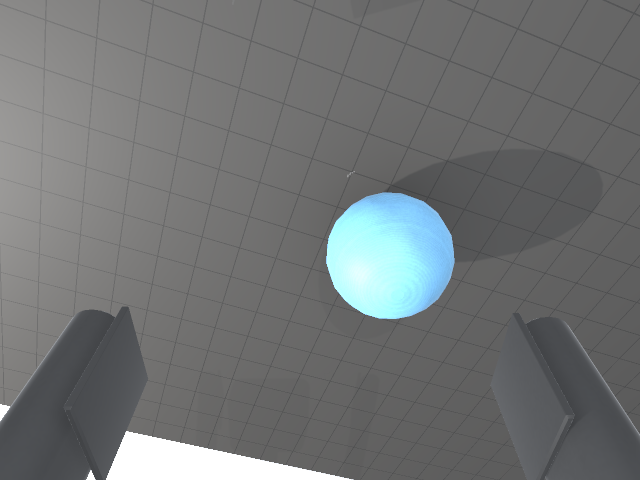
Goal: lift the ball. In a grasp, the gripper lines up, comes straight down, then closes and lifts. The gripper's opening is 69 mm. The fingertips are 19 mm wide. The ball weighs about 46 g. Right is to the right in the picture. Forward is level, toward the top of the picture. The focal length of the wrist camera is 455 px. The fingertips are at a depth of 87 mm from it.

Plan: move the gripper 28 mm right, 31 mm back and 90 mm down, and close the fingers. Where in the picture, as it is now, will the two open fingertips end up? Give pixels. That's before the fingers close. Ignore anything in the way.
[306, 236] and [481, 239]

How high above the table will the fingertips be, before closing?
32 mm

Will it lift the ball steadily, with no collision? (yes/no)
yes

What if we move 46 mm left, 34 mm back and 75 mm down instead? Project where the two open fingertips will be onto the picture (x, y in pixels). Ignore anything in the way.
[105, 264] and [290, 267]

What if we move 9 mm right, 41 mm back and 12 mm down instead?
[224, 426] and [488, 430]

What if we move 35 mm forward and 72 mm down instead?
[202, 73] and [443, 76]

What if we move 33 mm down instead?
[184, 249] and [457, 253]
